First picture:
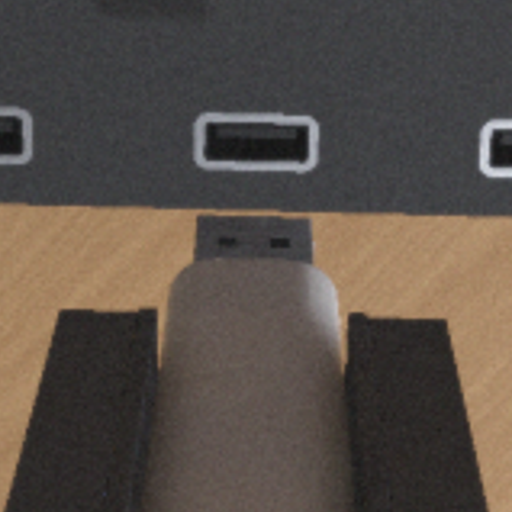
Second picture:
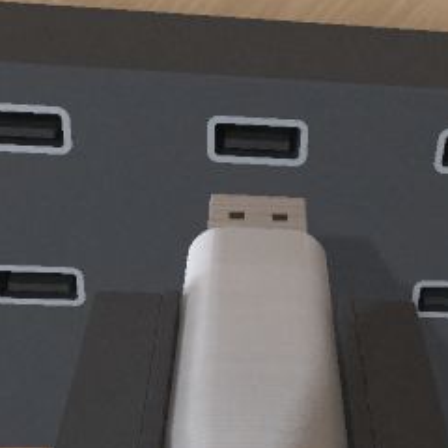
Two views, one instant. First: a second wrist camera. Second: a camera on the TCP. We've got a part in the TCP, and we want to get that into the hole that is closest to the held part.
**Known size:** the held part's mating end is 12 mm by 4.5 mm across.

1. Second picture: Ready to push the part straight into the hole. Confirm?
Yes. It's lined up and straight, so slide it straight in.

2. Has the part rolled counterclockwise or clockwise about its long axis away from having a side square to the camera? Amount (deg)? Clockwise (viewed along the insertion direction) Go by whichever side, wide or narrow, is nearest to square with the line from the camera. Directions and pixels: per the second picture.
Clockwise, 2 deg

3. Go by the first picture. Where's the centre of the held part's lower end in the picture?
(254, 234)

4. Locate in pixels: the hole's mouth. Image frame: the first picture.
(256, 142)

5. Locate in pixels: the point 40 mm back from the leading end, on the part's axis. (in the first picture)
(248, 503)

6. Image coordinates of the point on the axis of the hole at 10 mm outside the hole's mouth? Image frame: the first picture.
(255, 181)

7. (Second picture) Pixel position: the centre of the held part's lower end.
(257, 210)

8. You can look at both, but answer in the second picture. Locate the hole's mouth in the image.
(257, 141)

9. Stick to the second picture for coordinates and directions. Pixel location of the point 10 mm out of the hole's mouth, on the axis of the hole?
(257, 170)

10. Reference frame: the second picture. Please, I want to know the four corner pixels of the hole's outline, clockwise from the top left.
(214, 122), (301, 127), (299, 159), (214, 155)

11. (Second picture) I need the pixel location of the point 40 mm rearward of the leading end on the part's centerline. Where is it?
(256, 414)

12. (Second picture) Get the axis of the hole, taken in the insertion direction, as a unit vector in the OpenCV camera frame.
[-0.07, -0.58, 0.81]

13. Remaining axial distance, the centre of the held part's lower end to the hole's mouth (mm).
22 mm

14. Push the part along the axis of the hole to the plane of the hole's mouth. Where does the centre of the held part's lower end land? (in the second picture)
(257, 141)

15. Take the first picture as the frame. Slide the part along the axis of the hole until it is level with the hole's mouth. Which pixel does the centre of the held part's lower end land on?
(256, 142)
